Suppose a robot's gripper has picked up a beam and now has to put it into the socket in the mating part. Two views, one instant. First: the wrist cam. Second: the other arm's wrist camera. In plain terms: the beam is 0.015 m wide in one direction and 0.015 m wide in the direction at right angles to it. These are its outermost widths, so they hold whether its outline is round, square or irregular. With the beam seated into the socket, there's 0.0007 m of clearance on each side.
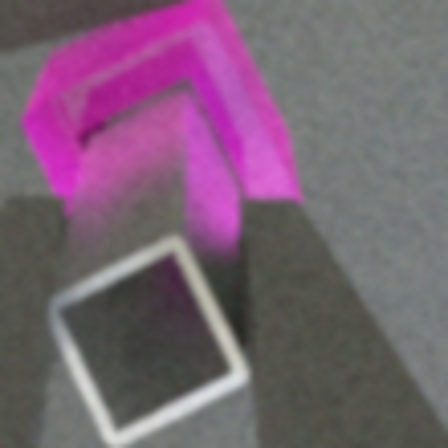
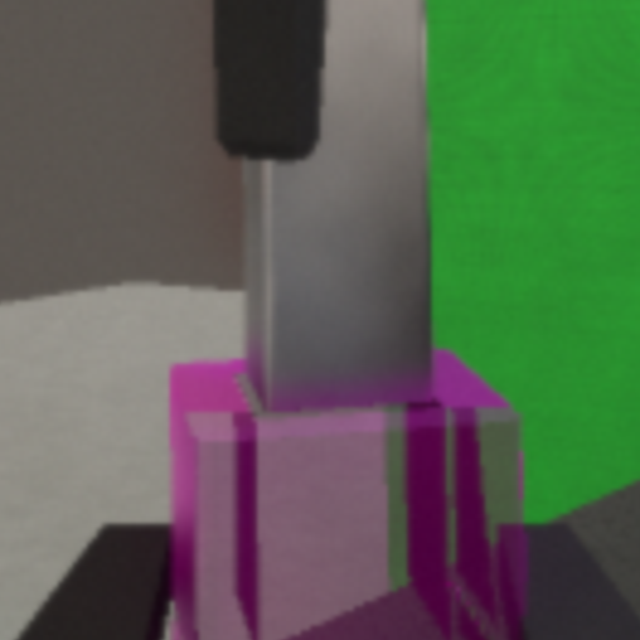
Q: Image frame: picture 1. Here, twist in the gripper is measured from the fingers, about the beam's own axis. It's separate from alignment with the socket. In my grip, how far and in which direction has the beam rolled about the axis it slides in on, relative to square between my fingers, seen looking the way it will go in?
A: 27.9° counterclockwise
